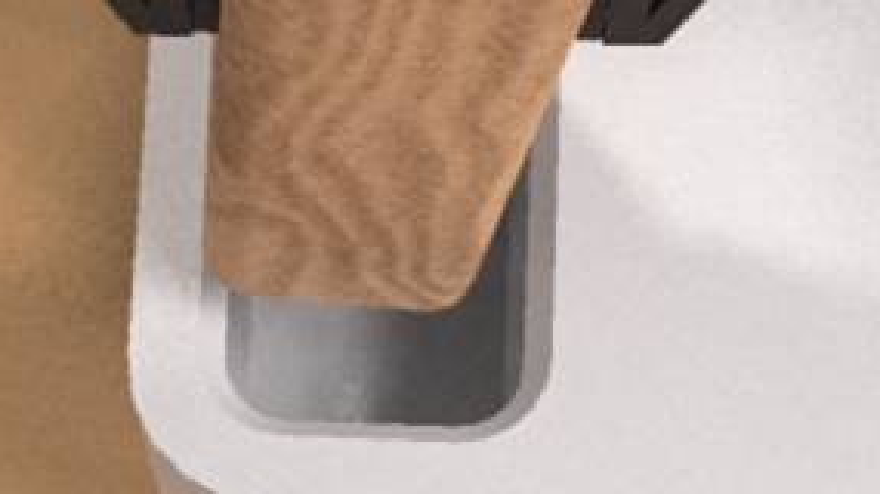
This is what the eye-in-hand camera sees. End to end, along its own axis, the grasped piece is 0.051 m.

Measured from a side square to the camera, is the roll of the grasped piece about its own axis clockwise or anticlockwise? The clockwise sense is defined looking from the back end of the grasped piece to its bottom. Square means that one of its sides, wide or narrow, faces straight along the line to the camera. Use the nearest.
Anticlockwise
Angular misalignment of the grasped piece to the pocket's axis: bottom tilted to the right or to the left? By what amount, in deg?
Left, 7.5°
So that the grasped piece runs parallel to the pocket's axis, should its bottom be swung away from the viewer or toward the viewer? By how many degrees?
Toward, 0.4°
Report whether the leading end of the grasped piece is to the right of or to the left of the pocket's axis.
Left
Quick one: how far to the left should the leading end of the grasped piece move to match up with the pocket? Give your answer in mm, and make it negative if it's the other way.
-3
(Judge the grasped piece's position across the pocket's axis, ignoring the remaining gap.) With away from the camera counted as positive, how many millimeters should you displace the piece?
-6 mm
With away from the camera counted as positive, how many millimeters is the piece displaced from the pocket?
6 mm
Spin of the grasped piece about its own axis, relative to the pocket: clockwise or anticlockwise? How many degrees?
Anticlockwise, 0.7°
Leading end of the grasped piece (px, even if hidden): x=343, y=120
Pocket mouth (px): x=380, y=212
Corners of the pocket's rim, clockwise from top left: x=243, y=13, x=536, y=22, x=523, y=420, x=218, y=408
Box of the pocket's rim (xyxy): [218, 13, 536, 420]
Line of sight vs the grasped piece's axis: 30.3°
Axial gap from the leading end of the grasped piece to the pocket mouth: 3 mm
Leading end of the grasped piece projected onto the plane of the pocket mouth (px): x=343, y=140
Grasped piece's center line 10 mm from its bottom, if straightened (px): x=341, y=45
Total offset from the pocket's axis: 7 mm
